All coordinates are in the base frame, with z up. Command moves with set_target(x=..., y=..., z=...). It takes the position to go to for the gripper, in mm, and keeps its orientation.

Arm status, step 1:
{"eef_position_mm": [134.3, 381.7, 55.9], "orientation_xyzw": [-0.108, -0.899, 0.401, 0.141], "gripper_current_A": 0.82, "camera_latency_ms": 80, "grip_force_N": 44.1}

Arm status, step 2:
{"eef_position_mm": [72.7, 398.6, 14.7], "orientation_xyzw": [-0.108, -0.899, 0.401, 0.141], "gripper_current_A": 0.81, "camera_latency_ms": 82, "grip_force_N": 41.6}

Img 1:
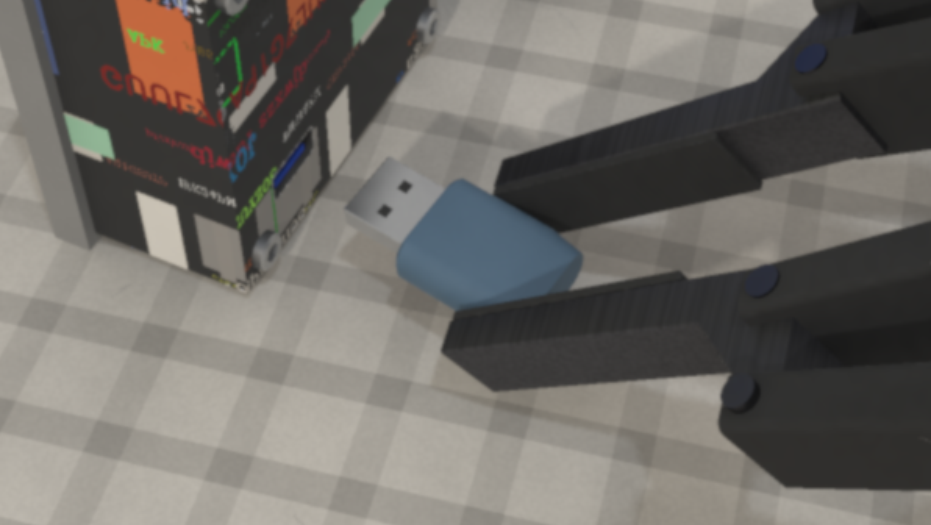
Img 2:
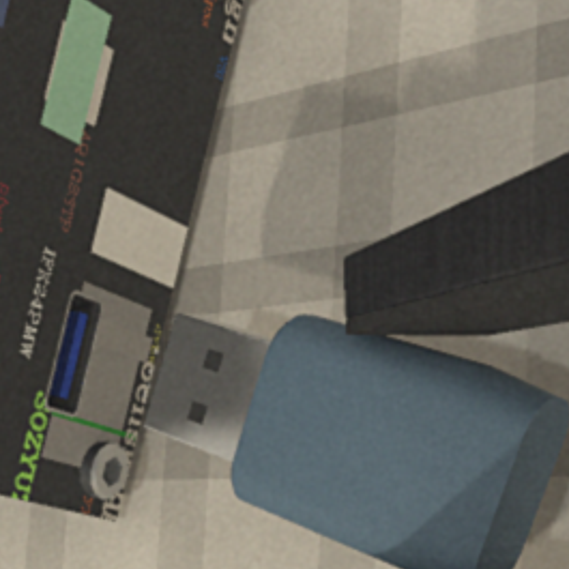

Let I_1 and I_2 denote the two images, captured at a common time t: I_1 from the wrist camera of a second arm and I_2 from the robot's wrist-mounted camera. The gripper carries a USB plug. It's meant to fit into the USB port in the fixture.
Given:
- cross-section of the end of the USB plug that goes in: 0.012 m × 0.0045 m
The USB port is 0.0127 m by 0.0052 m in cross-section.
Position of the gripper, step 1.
[134.3, 381.7, 55.9]
